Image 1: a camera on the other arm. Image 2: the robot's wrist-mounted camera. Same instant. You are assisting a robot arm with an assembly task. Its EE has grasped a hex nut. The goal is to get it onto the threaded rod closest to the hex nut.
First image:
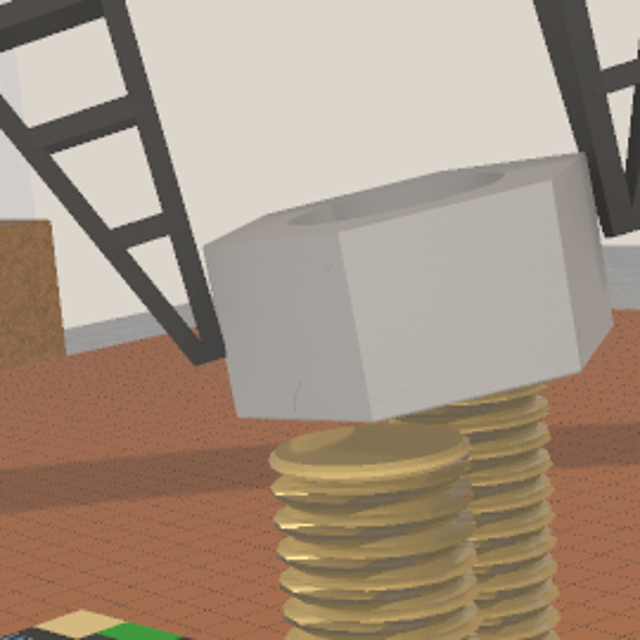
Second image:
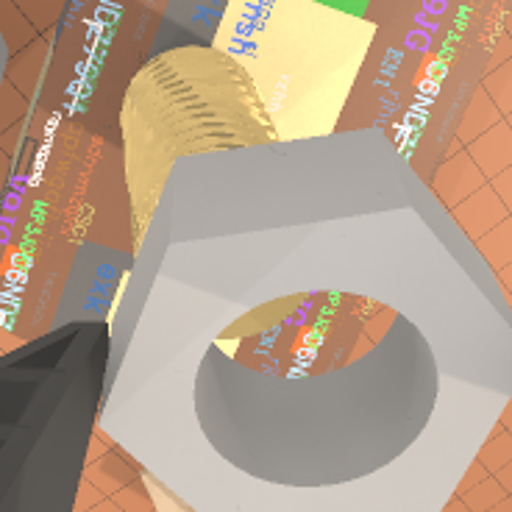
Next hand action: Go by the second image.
Swing the hex nut's rear end 6 deg right, pivoting on its leading end. Move the hex nut 0.66 cm left and 0.22 cm toward the camera. Then push it straight on.
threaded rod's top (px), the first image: [367, 443]
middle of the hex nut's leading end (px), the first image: [425, 373]
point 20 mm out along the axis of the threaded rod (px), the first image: [355, 274]
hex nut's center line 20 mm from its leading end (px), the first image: [394, 202]
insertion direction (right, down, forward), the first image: [0.13, 0.96, 0.25]
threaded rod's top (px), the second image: [231, 262]
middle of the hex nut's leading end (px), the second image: [300, 292]
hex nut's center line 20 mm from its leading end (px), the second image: [316, 393]
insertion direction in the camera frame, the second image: [-0.21, -0.32, 0.92]
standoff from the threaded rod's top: 0.77 cm
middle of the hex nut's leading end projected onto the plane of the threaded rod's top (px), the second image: [288, 261]
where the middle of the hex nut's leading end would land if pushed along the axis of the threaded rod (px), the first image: [429, 438]
